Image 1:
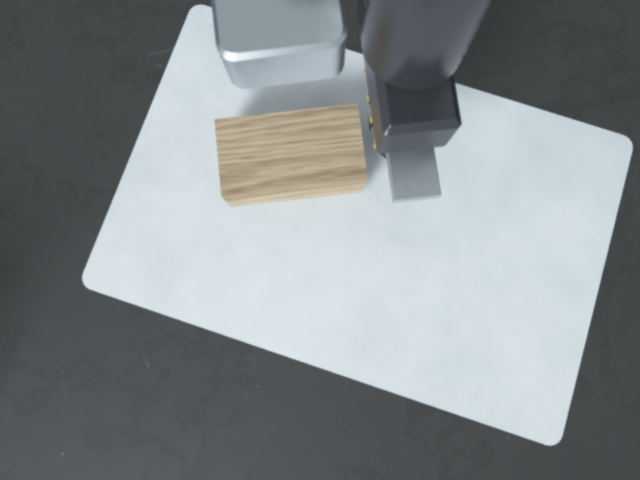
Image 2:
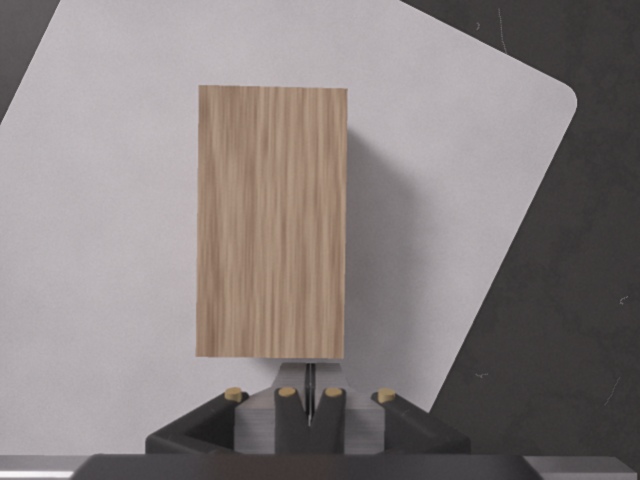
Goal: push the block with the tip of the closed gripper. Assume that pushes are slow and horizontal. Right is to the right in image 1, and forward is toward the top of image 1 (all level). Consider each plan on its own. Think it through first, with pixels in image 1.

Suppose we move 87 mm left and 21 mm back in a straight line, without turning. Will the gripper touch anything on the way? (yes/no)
Path of the gripper's tip: [382, 127] to [245, 159]
Height above the table: 14 mm to 14 mm
After 9 mm, a finger hits the block at [356, 132].
Answer: yes

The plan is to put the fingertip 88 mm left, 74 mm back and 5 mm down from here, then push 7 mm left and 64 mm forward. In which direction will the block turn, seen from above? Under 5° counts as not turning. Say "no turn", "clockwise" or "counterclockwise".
Center of mass: [291, 157]
Path: [242, 243] to [233, 144]
Looking along the push, its line passes 36 mm left of the center of mass.
Pushing on the left turns it clockwise.
Answer: clockwise

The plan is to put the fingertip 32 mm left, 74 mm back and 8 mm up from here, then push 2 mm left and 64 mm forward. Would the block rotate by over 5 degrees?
Center of mass: [291, 157]
Path: [333, 239] to [329, 137]
Looking along the push, its line passes 24 mm right of the center of mass.
Pushing on the right turns it counterclockwise.
Answer: Yes

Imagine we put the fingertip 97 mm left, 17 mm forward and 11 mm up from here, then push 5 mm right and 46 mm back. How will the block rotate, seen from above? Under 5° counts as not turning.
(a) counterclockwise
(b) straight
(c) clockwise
Center of mass: [291, 157]
Path: [228, 94] to [235, 166]
Looking along the push, its line passes 35 mm right of the center of mass.
Pushing on the right turns it counterclockwise.
Answer: a

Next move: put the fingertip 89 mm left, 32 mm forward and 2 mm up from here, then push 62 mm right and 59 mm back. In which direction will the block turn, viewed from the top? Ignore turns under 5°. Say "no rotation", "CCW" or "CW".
Center of mass: [291, 157]
Path: [244, 78] to [341, 166]
Looking along the push, its line passes 17 mm left of the center of mass.
Pushing on the left turns it clockwise.
Answer: CW

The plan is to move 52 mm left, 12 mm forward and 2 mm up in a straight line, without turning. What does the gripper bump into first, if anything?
Path of the gripper's tip: [382, 127] to [301, 107]
Height above the table: 14 mm to 17 mm
After 9 mm, a finger hits the block at [356, 126].
Answer: The block

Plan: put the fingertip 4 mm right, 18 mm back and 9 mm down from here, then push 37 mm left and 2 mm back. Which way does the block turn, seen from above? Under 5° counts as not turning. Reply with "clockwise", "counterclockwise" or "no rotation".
Center of mass: [291, 157]
Path: [387, 158] to [329, 161]
Looking along the push, its line passes 1 mm left of the center of mass.
That leaves almost no lever to turn it.
Answer: no rotation

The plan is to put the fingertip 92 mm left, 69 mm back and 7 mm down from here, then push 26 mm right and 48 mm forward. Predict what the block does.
Center of mass: [291, 157]
Path: [237, 236] to [279, 162]
Looking along the push, its line passes 7 mm left of the center of mass.
Pushing on the left turns it clockwise.
Answer: It slides, and turns clockwise by about 35° (seen from above).
